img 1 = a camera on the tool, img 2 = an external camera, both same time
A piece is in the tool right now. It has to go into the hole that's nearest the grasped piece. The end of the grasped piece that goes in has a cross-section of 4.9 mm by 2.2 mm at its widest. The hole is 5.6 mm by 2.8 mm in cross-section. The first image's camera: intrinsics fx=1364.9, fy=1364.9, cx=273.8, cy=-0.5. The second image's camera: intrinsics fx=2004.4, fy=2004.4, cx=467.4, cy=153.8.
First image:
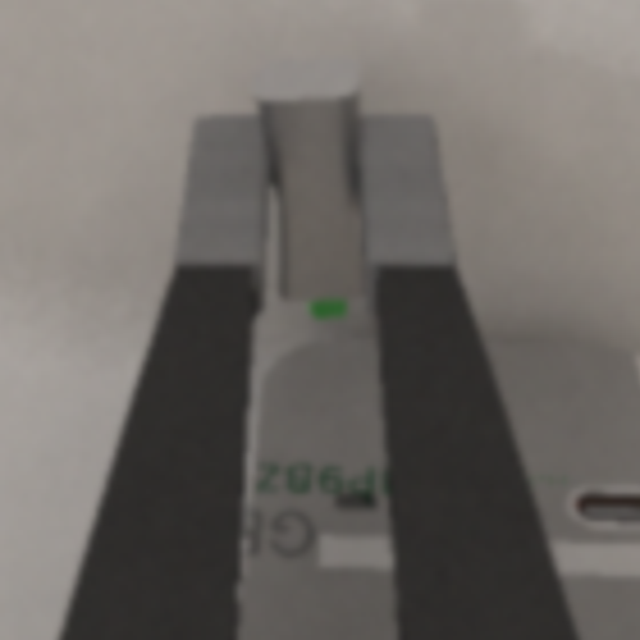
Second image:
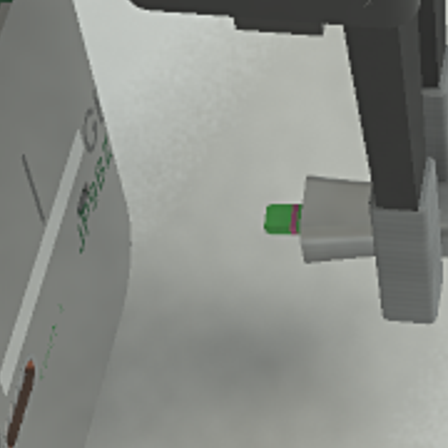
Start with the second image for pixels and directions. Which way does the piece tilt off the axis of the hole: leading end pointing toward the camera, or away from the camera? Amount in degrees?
0°
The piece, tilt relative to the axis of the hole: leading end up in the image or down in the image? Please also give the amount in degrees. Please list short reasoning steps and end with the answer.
Leading end at [266, 219]
20 mm back along its center line: [398, 219]
If it were straight, that would be at [397, 230]
The difference has a component of 10.9 px up in the image
At about 6.68 px/mm, that's 10.9 / 6.68 = 1.6 mm
Its rear end leans asin(1.6 / 20) = 5° that way, so its leading end points down in the image
=> down, 5°
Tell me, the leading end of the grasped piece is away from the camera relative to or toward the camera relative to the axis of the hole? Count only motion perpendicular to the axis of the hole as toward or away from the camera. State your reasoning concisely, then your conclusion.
The second image: leading end at [266, 219], hole at [83, 199]
The first image: leading end at [328, 313], hole at [356, 500]
Let g be the gap along the axis, d the offset away from the second image's camera, and s the offset downward in the second image
s ≈ 0.6 mm
In the second image it looks 27.2 mm out along the axis: 0.96 g + 0.28 d = 27.2
In the first image it looks -3.9 mm across the axis (right is positive): -0.6 d + 0.8 s = -3.9
Solving: g = 26.2 mm, d = 7.3 mm
=> away
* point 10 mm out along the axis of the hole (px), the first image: [357, 444]
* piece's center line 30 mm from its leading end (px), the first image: [310, 120]
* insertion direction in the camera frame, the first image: [0.02, 0.90, 0.44]
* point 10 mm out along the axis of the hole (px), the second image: [149, 205]
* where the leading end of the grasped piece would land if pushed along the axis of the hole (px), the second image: [96, 204]
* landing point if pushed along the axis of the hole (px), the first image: [329, 465]
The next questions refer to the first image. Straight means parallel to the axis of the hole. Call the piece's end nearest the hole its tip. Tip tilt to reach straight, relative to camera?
2° toward the camera.
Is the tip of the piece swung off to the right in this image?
Yes.
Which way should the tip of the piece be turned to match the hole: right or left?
Left
